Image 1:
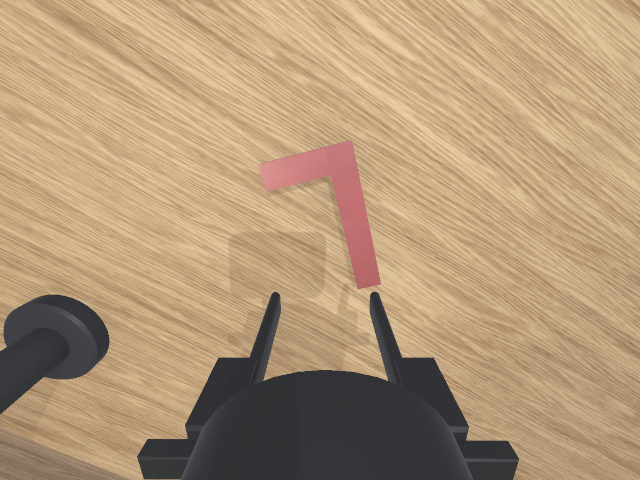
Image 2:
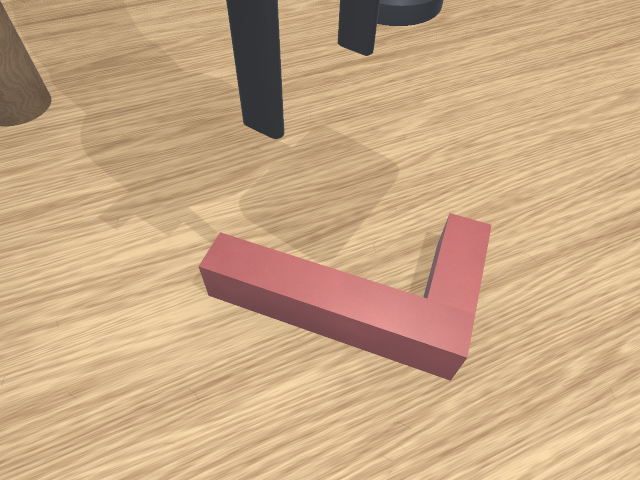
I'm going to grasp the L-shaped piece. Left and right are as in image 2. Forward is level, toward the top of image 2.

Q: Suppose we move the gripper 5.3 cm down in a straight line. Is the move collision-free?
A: Yes
